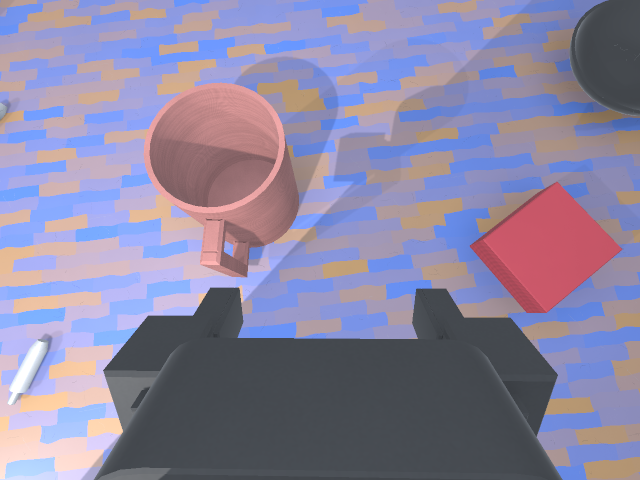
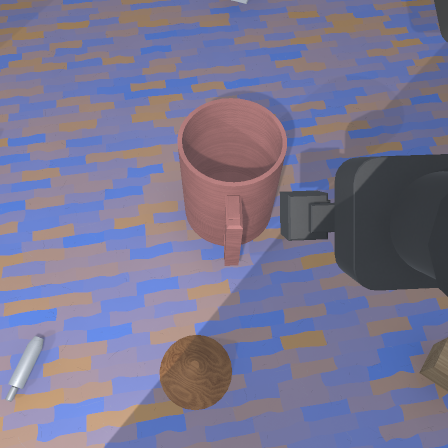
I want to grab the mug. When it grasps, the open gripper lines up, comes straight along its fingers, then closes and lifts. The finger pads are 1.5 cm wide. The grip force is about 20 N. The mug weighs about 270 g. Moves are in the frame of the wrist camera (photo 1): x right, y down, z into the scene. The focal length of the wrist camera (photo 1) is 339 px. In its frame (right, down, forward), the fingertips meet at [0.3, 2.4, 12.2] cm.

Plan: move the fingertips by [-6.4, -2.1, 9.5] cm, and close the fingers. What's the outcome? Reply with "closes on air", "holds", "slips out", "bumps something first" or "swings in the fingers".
holds
